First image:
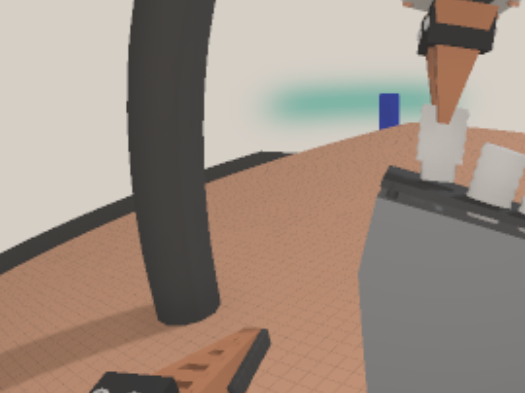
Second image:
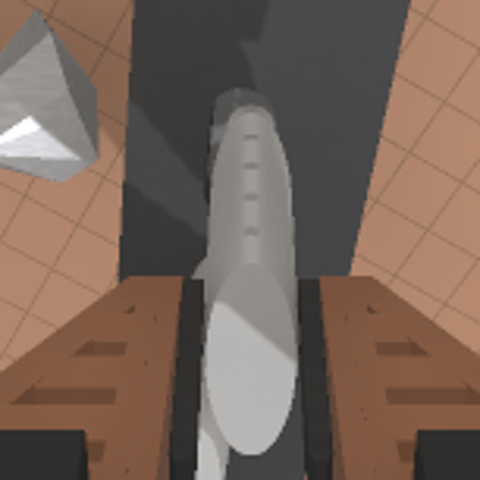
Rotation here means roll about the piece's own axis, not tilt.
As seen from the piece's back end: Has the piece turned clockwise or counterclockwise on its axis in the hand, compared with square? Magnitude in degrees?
0.0°
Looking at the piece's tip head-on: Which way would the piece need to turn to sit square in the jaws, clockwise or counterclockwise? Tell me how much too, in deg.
0.0°
